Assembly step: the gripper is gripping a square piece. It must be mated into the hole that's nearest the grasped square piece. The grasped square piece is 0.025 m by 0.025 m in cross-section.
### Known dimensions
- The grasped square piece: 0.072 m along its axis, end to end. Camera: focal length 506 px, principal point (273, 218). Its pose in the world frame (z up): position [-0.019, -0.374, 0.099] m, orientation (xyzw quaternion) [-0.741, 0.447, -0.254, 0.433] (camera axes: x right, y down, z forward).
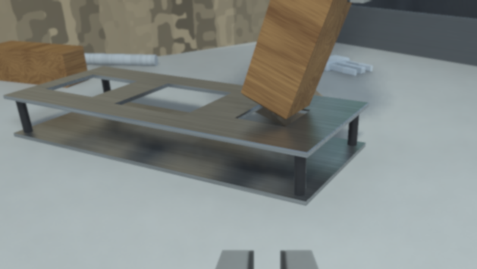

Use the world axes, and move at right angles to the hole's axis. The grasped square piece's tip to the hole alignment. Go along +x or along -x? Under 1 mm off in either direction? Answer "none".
-x
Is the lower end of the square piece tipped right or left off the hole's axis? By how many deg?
19° left
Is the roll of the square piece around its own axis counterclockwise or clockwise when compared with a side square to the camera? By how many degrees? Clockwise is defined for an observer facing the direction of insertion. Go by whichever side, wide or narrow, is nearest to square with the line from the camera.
21° clockwise
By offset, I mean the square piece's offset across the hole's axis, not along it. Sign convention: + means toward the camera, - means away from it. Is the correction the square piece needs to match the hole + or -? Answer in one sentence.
The correction is +.
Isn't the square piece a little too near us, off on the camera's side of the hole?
No
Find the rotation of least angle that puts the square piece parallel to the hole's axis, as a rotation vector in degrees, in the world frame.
[-21, -2, 0]
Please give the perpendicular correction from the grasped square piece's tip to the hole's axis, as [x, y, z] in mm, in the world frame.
[-2.6, -0.2, 0.0]
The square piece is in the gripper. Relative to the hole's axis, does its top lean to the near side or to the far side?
Near side
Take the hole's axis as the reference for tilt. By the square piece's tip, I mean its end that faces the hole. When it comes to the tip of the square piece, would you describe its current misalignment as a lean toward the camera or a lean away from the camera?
Away
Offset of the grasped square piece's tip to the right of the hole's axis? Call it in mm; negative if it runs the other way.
1.0
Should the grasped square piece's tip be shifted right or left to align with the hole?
Left
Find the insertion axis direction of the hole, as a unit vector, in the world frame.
[0.00, 0.00, -1.00]
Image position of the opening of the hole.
(273, 113)
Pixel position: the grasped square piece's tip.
(275, 101)
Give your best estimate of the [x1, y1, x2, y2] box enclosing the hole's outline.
[236, 103, 308, 125]
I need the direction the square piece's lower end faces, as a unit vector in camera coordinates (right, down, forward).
[-0.32, 0.74, 0.59]
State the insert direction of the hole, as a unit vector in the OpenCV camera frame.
[0.01, 0.87, 0.50]
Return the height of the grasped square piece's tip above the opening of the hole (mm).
5.3
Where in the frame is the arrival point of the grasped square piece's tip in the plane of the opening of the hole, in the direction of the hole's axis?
(275, 112)
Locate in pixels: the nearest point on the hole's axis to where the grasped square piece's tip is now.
(273, 102)
